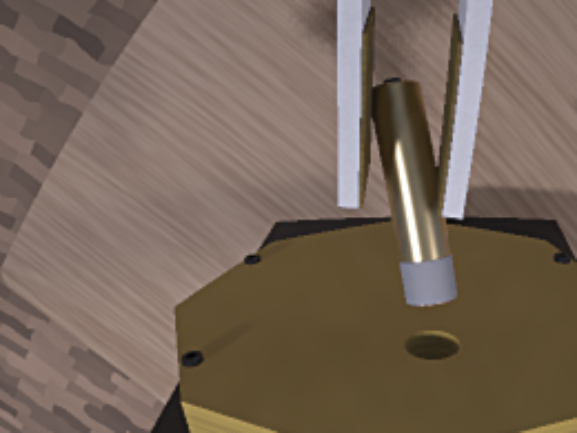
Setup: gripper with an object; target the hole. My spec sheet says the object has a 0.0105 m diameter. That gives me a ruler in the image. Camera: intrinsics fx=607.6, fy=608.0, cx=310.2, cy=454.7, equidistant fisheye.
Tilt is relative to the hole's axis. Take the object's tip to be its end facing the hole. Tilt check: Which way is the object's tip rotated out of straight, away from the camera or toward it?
The tip is rotated 16° toward the camera.
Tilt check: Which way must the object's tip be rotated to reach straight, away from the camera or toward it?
The tip must be rotated 16° away from the camera.
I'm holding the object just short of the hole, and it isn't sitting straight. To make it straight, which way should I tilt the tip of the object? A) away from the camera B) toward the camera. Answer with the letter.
A
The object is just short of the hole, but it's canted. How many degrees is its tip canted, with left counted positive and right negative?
-8°
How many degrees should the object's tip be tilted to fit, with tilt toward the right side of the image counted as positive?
-8°
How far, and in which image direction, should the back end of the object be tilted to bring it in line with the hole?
8° to the right
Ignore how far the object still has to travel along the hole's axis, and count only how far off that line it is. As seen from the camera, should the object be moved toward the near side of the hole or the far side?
far
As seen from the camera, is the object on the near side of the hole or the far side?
near
